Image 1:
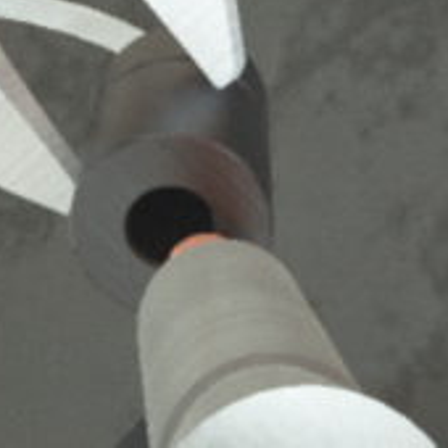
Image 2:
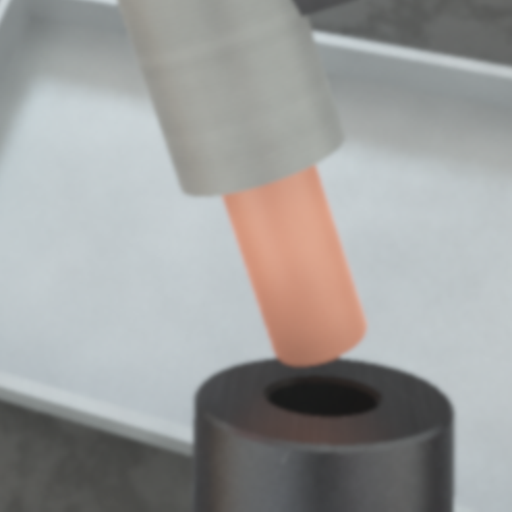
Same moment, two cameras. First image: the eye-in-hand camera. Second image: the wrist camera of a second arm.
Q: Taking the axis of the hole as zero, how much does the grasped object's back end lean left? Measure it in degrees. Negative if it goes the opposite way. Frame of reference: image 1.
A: -5
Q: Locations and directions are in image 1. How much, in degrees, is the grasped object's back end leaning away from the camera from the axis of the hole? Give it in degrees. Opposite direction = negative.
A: -20
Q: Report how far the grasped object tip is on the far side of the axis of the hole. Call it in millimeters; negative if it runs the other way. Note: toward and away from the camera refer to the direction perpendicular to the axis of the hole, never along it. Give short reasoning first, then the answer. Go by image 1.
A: Image 1: tip at (205, 276), hole at (170, 228)
Image 2: tip at (321, 340), hole at (322, 395)
Let g be the gap along the axis, d the offset away from image 1's camera, and s the offset to the right in image 1
s ≈ 4.3 mm
In image 1 it looks 4.9 mm out along the axis: 0.52 g + 0.85 d - 0.02 s = 4.9
In image 2 it looks 5.0 mm out along the axis: 0.95 g + 0.22 d + 0.24 s = 5.0
Solving: g = 3.3 mm, d = 3.9 mm
Answer: 3.9
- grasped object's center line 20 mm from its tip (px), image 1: (223, 329)
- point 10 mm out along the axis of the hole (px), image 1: (166, 279)
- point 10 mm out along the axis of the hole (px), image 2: (323, 286)
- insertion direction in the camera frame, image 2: [-0.02, 1.00, -0.04]
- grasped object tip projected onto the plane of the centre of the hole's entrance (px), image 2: (321, 374)
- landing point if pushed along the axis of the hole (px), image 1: (206, 260)
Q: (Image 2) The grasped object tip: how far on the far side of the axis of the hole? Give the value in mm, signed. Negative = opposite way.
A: 5.7
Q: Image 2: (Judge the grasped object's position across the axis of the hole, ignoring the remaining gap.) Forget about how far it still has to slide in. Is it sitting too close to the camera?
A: No
